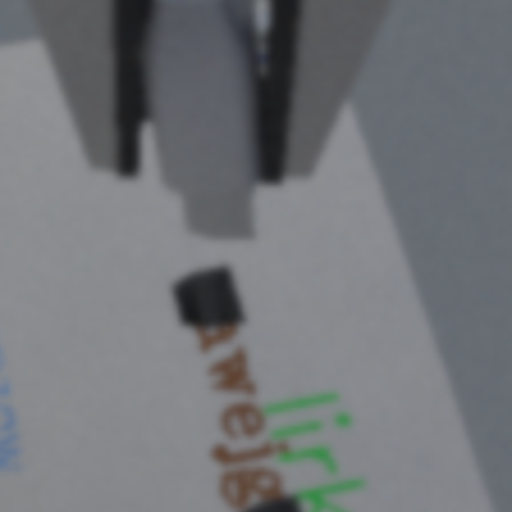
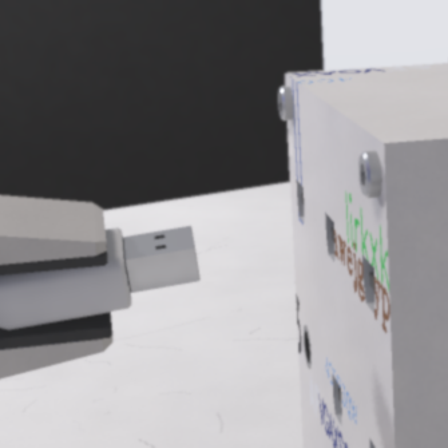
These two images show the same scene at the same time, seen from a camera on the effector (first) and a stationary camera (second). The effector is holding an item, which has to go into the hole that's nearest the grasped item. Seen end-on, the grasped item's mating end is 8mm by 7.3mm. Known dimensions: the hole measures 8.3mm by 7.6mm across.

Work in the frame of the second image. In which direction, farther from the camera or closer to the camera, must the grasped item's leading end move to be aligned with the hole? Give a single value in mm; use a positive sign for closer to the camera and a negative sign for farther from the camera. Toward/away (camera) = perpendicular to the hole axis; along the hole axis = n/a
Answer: -3.6

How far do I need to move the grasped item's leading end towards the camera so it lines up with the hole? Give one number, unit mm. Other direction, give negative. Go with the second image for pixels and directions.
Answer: -3.6

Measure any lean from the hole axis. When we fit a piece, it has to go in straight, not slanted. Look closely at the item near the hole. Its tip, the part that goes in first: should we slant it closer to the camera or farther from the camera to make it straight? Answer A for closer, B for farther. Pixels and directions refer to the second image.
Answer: B

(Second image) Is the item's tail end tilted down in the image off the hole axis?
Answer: yes

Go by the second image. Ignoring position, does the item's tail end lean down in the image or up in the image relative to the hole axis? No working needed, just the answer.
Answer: down

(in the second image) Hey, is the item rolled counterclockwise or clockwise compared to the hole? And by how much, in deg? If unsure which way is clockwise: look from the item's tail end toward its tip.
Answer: 15° clockwise

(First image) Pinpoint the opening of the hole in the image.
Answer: (207, 299)

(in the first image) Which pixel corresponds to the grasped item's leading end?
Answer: (222, 210)

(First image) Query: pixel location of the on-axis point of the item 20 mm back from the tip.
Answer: (207, 94)

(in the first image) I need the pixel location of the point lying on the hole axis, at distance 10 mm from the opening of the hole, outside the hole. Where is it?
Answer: (209, 254)

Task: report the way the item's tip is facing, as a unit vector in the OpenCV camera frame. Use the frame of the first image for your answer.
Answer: [0.11, 0.53, 0.84]

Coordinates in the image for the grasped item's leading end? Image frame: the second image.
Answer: (196, 254)

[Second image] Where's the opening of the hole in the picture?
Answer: (330, 237)

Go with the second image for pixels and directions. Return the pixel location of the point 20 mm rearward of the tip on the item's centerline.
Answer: (79, 274)

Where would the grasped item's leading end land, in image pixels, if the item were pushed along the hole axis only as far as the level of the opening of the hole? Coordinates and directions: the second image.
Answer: (334, 242)

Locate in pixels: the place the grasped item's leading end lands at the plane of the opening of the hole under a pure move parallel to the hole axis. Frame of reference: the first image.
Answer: (215, 324)

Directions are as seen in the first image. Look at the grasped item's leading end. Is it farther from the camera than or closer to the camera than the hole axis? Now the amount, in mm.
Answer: 3.5 mm closer

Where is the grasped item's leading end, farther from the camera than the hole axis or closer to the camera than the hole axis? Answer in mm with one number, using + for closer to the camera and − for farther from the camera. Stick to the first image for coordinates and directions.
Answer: 3.5
